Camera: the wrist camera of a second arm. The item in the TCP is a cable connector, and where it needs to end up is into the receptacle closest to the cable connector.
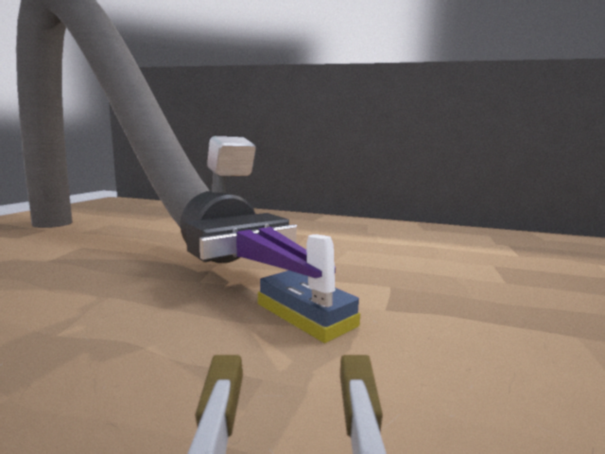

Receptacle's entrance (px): (318, 301)
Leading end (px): (322, 303)
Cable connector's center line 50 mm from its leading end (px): (319, 237)
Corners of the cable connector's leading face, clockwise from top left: (311, 301), (316, 299), (333, 305), (327, 307)
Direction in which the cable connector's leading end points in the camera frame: [0.05, 0.99, 0.14]
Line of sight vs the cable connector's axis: 70°
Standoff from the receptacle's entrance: 3.0 mm
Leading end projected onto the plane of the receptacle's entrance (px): (321, 306)
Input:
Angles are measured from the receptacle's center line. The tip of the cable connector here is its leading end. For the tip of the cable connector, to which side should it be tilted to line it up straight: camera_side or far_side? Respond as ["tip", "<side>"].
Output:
["tip", "far_side"]
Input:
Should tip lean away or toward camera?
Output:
away
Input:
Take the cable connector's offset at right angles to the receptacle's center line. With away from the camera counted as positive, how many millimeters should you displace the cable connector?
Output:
8.3 mm
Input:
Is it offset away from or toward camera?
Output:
Toward
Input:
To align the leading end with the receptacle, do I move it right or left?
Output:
Left
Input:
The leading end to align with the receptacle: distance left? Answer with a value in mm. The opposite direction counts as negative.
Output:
+2.6
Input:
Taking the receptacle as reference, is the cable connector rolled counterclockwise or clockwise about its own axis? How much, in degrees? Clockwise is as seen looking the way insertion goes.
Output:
Clockwise, 4°
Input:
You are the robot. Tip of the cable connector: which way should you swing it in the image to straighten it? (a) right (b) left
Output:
b
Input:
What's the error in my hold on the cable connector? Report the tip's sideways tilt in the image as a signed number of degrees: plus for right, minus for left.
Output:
5°
